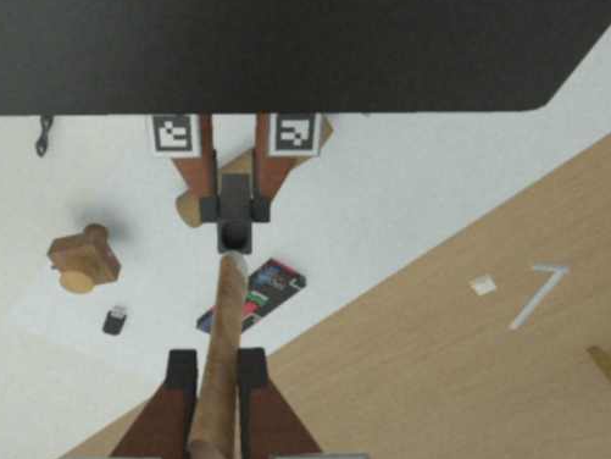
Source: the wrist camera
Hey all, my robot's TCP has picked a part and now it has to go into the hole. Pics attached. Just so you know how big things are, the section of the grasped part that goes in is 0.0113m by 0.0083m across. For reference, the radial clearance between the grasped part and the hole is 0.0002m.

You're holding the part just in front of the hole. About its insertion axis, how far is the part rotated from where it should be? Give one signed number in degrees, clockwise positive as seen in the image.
-19°

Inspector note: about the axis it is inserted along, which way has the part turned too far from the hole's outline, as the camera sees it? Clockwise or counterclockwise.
counterclockwise

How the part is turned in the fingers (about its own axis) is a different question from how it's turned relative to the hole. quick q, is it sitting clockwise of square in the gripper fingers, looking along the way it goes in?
no

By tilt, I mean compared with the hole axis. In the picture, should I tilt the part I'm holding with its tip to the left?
Yes

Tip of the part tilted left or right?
Right

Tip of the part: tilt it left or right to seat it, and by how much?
Left by 3°

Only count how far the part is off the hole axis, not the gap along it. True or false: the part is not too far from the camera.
False

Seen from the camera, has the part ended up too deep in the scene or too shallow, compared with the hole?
Too deep

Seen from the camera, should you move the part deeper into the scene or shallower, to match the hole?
Shallower
